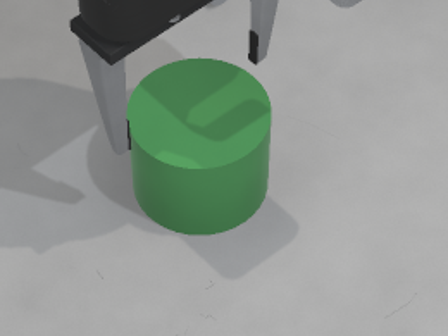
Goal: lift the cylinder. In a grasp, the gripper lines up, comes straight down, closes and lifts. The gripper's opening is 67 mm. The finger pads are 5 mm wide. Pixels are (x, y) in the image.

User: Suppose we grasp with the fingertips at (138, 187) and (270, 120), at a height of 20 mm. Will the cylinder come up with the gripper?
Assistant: Yes
